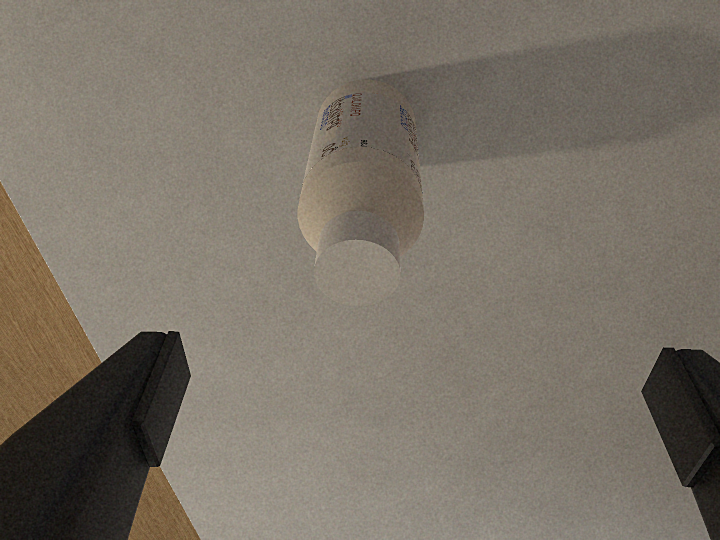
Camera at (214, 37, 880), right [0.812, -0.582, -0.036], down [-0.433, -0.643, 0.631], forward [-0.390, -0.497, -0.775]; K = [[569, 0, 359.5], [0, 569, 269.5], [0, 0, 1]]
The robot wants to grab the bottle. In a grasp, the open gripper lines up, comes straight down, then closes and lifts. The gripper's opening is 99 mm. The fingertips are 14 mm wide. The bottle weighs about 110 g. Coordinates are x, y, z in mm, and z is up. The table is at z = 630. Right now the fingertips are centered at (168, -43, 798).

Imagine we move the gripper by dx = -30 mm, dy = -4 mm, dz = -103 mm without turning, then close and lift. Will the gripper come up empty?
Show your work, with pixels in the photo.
Open fingertips: (212, 187) and (474, 194)
Their height above the table: 65 mm
Way in: clear.
The fingers overlap it by 43 mm from their tips.
Width at the pads: 46 mm
Once gripped, the pads press on it head-on.
Weight: about 110 g
Center of mass: (363, 178), 5 mm horizontally from the middle of where it's gripped
The pads can hold that.
Answer: No
